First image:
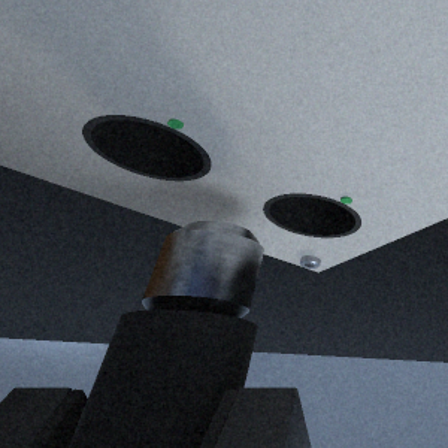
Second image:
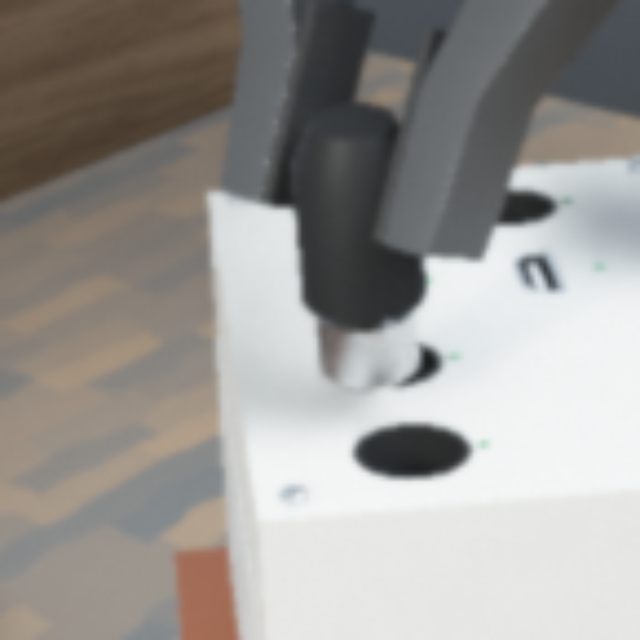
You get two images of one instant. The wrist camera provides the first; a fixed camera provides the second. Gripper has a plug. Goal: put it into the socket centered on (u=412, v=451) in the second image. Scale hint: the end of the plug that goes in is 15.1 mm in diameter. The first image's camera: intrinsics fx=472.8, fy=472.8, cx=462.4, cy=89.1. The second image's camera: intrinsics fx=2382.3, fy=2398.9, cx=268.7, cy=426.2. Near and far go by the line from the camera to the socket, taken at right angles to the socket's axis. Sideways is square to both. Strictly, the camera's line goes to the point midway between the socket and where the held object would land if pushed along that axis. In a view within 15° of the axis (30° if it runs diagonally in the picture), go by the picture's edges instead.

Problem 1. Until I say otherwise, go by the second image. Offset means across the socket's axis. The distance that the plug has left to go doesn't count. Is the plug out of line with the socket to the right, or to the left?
left

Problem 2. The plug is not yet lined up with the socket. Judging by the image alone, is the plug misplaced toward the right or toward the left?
Toward the left

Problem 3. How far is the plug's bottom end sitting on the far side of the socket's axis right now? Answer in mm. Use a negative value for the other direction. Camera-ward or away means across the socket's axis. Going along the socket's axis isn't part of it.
12.9

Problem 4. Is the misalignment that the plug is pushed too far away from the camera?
Yes

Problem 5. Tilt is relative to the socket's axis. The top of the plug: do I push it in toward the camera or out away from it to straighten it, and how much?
Out away from the camera, 5 degrees

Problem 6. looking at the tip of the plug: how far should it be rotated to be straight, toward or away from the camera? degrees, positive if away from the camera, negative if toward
-5°

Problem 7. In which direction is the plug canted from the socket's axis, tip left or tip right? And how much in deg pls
1° right

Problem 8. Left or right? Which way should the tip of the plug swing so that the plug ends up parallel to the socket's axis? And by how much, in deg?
1° left
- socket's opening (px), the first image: (313, 217)
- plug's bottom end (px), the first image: (220, 232)
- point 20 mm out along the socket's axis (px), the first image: (282, 333)
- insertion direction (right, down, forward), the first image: [0.04, -0.75, 0.66]
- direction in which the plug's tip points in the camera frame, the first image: [0.00, -0.81, 0.59]
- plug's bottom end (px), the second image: (369, 374)
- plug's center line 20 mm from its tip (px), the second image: (361, 257)
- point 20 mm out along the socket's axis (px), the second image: (408, 327)
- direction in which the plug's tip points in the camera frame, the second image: [0.08, 0.84, 0.54]
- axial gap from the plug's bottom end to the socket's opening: 6.4 mm
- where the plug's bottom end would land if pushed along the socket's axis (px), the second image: (370, 411)
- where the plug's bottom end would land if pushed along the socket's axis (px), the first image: (233, 198)
